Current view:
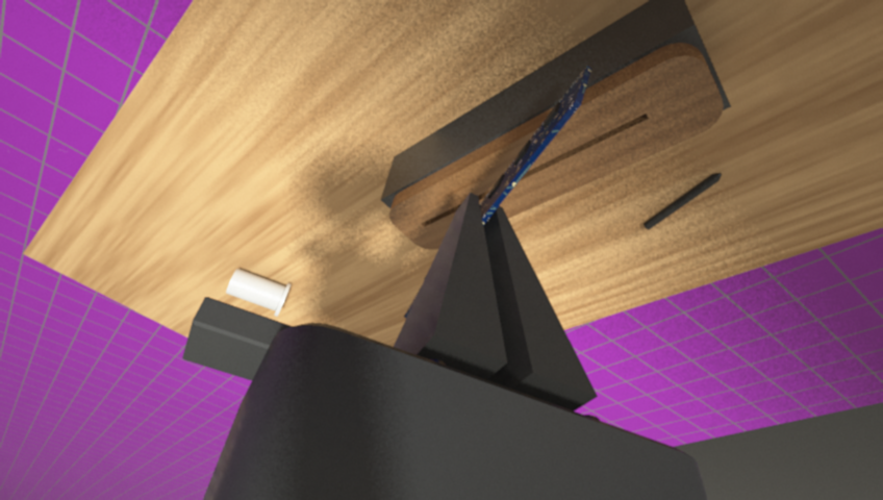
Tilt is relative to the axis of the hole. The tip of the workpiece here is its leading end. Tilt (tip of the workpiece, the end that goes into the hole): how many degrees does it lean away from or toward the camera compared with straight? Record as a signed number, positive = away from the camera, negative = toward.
15°
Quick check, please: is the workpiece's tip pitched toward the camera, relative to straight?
No
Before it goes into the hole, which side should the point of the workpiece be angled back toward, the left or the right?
It should be angled back toward the left.
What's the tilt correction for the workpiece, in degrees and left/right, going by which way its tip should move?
10° left
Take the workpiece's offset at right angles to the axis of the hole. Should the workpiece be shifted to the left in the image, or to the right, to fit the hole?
It should be shifted to the right.
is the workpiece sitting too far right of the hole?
no
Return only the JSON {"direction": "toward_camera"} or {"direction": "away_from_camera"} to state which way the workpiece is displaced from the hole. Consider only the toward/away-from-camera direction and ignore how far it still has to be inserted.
{"direction": "toward_camera"}
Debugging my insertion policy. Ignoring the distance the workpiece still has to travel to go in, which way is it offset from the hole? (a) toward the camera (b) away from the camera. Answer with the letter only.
a
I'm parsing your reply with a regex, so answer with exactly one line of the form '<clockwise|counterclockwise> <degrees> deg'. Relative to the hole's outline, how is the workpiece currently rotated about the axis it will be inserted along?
counterclockwise 24 deg
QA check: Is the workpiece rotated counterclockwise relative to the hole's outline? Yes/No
Yes
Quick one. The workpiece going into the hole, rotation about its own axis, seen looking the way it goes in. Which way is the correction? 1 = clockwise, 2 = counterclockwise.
1
